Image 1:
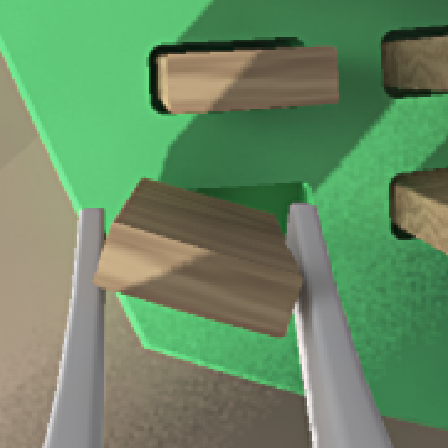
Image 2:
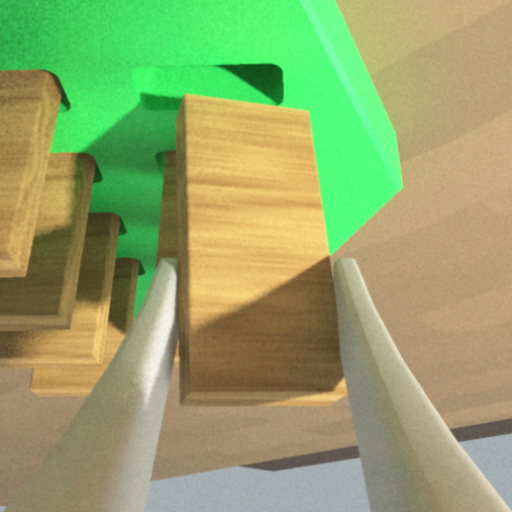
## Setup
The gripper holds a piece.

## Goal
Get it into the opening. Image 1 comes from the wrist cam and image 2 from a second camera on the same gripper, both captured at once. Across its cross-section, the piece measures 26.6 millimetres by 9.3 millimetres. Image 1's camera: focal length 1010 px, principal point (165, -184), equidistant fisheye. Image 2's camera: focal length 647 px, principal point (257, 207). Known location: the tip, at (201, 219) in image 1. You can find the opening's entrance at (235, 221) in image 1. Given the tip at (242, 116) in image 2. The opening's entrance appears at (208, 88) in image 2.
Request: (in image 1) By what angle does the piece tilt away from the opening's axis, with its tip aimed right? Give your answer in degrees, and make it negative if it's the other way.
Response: +4.3

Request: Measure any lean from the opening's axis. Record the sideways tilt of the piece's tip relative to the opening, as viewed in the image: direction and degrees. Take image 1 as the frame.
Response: Right, 4.3°

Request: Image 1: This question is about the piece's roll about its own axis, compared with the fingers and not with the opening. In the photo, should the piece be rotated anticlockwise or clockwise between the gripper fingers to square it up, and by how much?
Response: It should be rotated 17.3° anticlockwise between the fingers.

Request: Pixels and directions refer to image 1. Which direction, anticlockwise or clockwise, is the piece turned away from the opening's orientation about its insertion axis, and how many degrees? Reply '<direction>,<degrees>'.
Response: clockwise,19.5

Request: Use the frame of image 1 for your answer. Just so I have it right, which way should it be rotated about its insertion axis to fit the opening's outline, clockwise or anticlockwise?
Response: Anticlockwise

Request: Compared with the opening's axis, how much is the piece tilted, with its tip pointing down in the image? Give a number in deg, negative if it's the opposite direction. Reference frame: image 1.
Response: +0.5

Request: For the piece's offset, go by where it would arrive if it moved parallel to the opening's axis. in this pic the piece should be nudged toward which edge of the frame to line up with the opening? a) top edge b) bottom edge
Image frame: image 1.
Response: b

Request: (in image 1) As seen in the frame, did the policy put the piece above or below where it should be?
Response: Above

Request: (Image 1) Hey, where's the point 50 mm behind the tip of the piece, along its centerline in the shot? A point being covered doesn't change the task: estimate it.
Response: (198, 270)

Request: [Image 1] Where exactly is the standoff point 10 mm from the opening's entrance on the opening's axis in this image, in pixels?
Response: (241, 229)

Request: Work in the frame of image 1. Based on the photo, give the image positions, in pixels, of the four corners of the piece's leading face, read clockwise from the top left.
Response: (141, 176), (276, 215), (261, 260), (126, 221)

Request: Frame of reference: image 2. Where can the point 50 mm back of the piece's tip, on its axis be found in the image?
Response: (261, 351)

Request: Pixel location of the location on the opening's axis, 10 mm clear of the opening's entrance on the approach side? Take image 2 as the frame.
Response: (207, 126)

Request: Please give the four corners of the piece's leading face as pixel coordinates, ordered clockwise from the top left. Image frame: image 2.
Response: (183, 93), (309, 110), (294, 137), (174, 121)

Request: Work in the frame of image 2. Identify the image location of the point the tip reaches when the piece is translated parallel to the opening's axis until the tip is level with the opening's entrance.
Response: (242, 93)

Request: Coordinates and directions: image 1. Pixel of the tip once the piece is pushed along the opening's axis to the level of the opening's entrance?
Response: (199, 214)
